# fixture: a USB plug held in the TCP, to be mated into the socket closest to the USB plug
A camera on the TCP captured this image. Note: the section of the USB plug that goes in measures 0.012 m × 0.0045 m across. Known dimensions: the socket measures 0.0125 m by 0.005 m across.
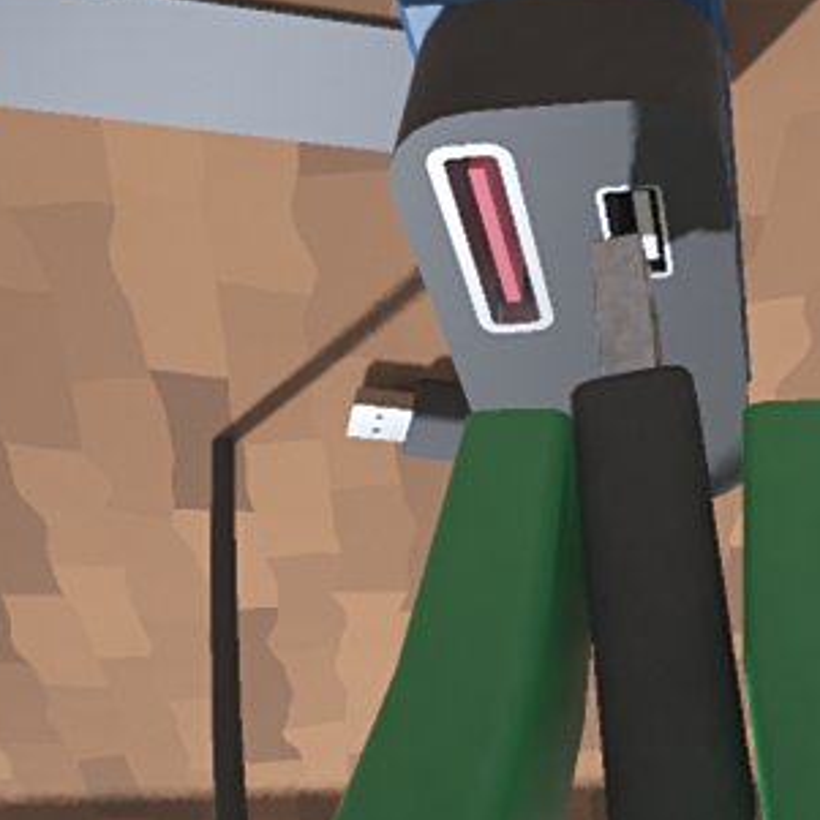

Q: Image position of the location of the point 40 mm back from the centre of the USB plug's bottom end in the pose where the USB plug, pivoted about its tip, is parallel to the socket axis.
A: x=605, y=782
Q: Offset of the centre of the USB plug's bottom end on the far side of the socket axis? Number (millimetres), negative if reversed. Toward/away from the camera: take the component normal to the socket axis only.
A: -1.6
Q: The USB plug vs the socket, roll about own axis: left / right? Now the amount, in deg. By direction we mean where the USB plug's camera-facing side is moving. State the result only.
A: 0°
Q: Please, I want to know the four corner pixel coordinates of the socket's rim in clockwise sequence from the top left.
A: x=600, y=191, x=656, y=186, x=668, y=272, x=617, y=277
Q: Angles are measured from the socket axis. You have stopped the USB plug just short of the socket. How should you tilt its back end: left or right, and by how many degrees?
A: Left, 8°
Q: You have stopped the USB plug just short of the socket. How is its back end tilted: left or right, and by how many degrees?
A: Right, 8°
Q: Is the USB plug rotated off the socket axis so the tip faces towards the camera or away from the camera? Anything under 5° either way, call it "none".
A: towards
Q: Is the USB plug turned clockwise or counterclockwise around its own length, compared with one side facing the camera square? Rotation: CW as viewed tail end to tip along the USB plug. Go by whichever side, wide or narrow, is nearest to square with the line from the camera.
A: counterclockwise
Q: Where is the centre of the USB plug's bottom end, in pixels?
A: x=621, y=257
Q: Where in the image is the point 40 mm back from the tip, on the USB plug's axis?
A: x=685, y=798
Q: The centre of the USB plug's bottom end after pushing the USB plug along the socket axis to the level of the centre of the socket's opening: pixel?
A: x=622, y=222
